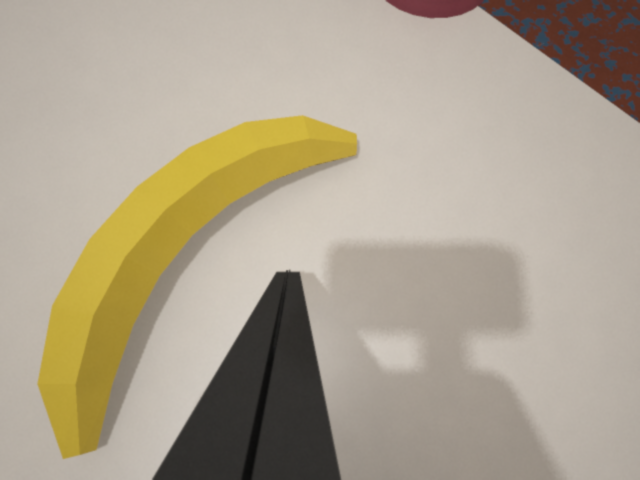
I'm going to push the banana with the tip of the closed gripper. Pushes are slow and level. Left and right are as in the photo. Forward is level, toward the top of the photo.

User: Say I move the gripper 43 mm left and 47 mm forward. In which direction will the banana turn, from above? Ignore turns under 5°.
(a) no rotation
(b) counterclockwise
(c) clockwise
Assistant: b

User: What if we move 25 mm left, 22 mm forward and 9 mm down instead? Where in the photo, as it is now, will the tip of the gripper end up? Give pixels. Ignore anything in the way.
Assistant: (226, 231)

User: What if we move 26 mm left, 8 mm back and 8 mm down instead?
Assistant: (214, 310)

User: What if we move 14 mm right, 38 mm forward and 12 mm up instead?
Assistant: (330, 166)
